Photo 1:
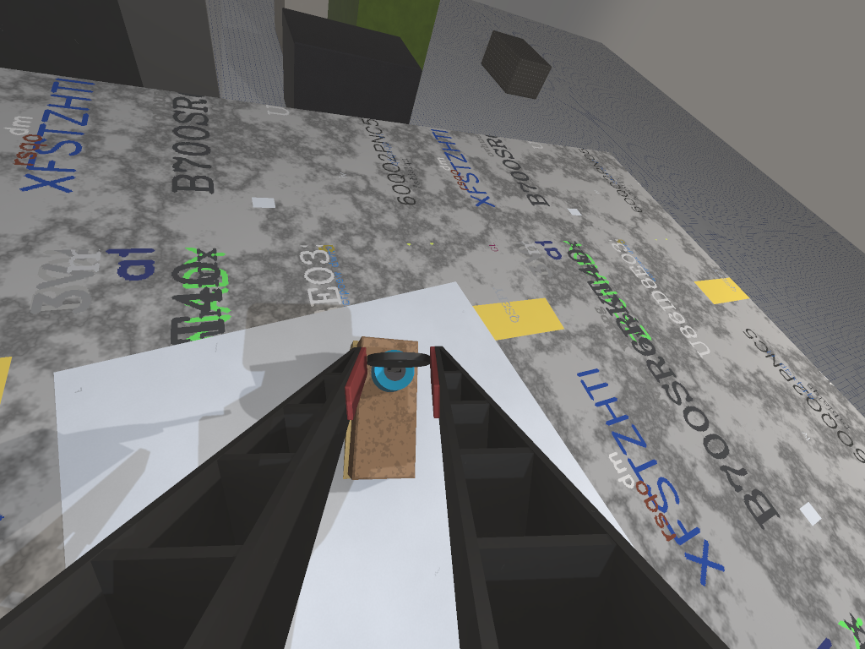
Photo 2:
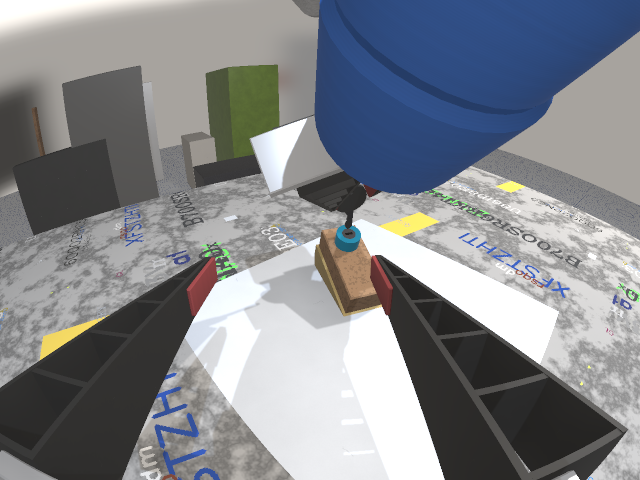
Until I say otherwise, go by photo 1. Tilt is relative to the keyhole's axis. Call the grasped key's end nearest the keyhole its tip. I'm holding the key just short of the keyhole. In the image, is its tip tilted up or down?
Up
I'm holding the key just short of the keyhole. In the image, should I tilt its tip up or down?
Down
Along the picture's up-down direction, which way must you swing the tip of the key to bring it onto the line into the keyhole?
Downward
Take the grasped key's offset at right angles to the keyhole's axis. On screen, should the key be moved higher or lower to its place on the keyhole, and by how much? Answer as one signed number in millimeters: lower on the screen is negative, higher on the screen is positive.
+1.7 mm
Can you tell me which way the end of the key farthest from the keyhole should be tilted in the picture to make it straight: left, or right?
Right
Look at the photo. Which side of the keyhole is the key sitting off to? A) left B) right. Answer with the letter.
A
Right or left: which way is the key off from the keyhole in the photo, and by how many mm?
Left, 3.6 mm
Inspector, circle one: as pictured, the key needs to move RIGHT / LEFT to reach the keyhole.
Right
